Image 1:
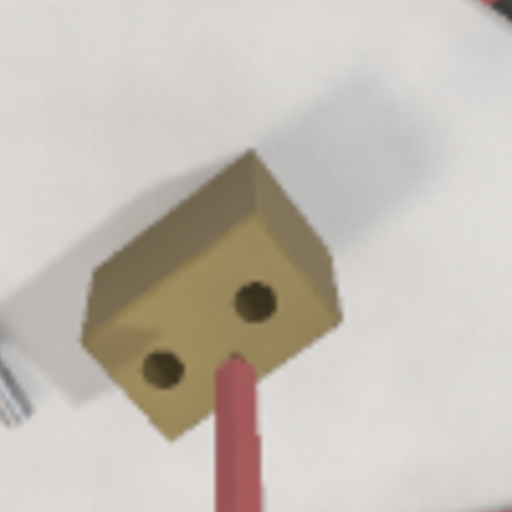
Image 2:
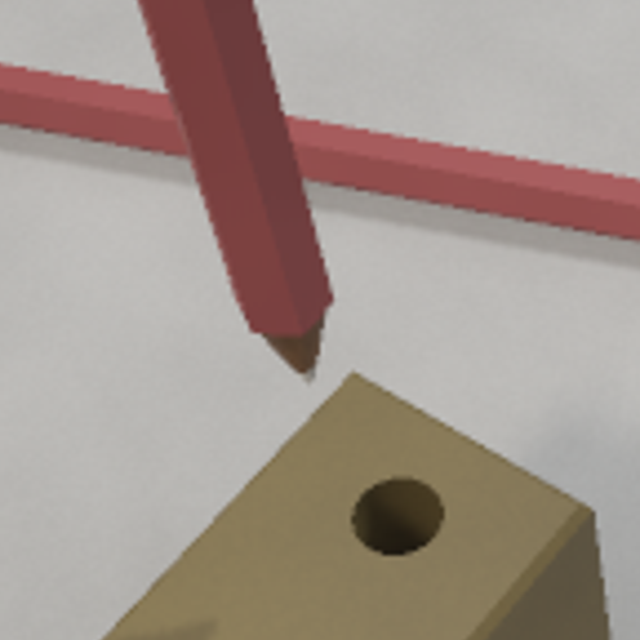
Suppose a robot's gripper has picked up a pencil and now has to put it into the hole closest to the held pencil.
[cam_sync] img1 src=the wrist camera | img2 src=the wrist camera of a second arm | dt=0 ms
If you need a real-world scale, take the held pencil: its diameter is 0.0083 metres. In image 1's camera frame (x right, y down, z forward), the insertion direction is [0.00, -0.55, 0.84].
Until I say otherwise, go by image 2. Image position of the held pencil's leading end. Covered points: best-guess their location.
(309, 380)
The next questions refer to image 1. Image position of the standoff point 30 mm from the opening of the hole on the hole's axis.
(259, 366)
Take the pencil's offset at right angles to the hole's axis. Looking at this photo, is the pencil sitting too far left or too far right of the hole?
It's sitting too far left.
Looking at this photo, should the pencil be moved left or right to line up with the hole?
It should be moved right.
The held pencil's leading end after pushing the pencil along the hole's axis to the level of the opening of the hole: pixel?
(234, 301)
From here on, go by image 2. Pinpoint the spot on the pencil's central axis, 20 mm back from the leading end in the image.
(264, 232)
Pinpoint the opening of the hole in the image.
(398, 516)
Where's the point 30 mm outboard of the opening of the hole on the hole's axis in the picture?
(347, 326)
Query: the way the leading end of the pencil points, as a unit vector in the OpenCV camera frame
[0.00, 0.54, 0.84]
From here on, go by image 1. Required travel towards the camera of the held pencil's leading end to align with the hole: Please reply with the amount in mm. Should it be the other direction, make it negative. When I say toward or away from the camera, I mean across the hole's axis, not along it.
-0.4
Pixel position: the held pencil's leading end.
(235, 351)
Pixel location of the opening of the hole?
(255, 302)
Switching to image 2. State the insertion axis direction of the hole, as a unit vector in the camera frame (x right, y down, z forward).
[0.00, 0.54, 0.84]
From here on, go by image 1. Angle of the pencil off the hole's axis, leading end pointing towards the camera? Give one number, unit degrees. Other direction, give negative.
0
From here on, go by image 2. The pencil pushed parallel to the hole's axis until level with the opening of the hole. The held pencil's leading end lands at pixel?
(353, 526)
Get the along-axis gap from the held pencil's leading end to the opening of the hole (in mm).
23.9
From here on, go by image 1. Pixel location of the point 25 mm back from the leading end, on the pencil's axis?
(236, 412)
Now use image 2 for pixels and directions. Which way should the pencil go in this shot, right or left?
It should go right.
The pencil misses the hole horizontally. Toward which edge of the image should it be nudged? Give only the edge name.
right
